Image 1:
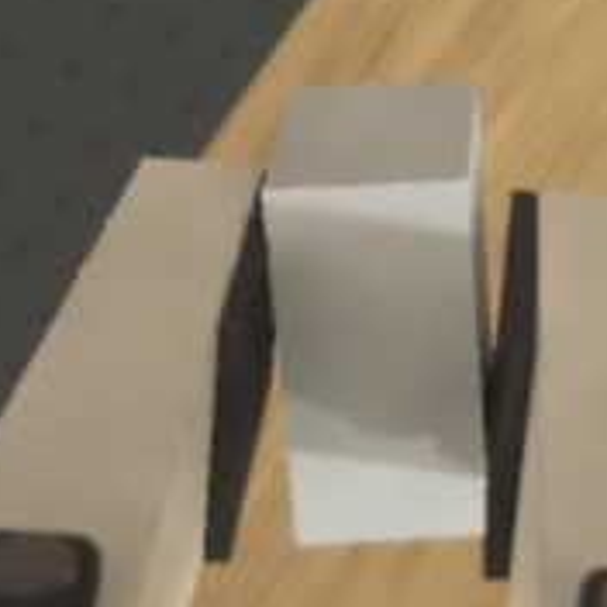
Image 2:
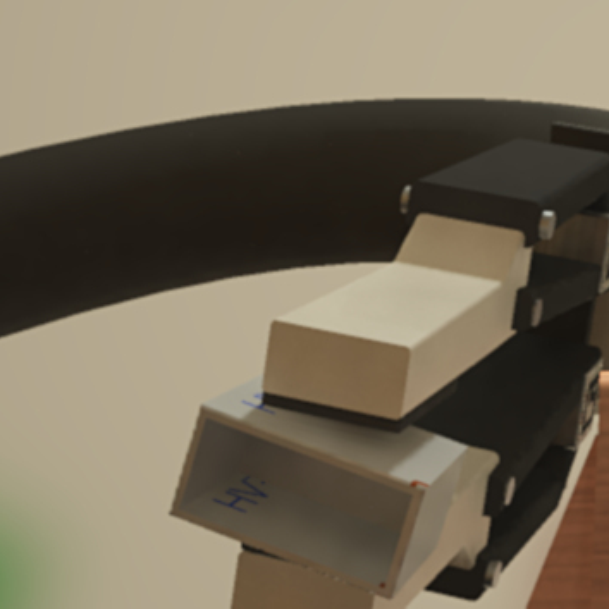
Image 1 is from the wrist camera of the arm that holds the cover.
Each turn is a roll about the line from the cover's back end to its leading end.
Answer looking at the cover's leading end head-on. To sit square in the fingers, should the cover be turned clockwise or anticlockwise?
Anticlockwise

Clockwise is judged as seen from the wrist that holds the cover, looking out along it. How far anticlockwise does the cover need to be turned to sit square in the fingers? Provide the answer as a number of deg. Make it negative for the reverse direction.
-9

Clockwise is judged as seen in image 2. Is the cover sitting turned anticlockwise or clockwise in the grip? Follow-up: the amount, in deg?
Clockwise, 9°

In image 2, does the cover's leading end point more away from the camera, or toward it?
Toward

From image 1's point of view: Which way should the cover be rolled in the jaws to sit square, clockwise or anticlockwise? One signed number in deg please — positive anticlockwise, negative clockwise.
-9
